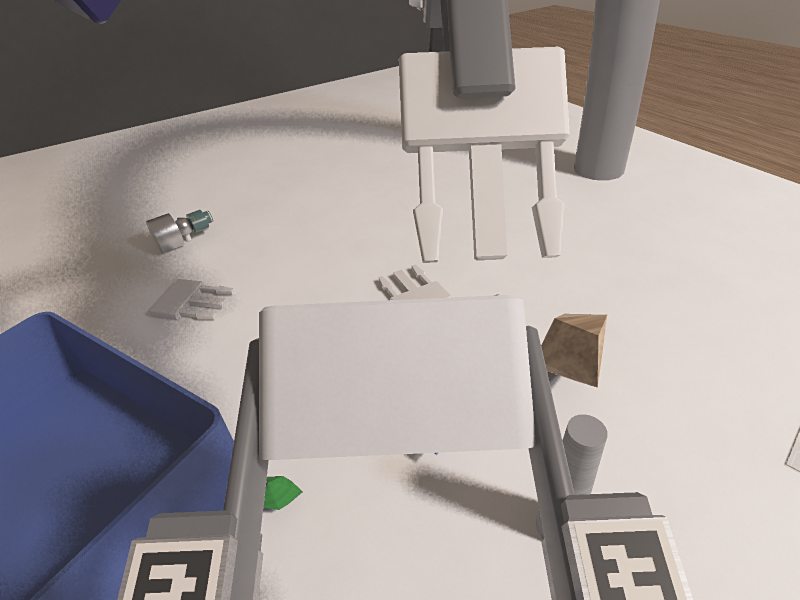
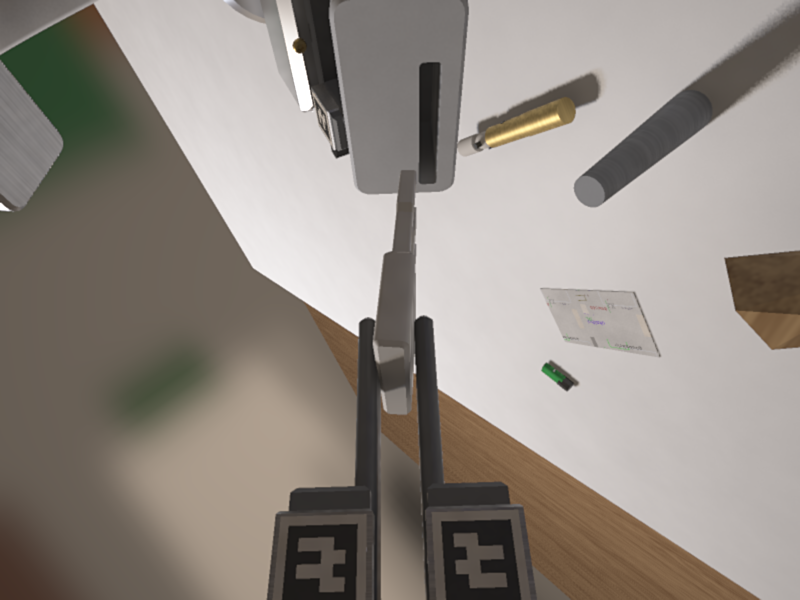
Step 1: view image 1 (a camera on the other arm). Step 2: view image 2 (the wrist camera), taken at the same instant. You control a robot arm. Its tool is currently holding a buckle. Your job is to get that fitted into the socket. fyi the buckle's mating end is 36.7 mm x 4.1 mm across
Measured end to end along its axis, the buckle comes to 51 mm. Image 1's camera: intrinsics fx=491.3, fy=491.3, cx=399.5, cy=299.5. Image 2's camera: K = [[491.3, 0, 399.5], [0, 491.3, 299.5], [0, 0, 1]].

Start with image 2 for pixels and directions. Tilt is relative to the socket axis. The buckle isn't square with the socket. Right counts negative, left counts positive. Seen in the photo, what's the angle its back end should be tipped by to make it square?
-6°
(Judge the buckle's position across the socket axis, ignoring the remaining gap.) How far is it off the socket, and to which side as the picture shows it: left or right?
6.7 mm to the left
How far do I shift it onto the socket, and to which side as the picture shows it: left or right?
6.7 mm to the right
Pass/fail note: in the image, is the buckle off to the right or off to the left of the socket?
Off to the left
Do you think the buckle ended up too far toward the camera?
No
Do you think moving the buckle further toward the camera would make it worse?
No
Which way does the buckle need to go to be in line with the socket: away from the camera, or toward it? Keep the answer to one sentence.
It needs to go toward the camera.
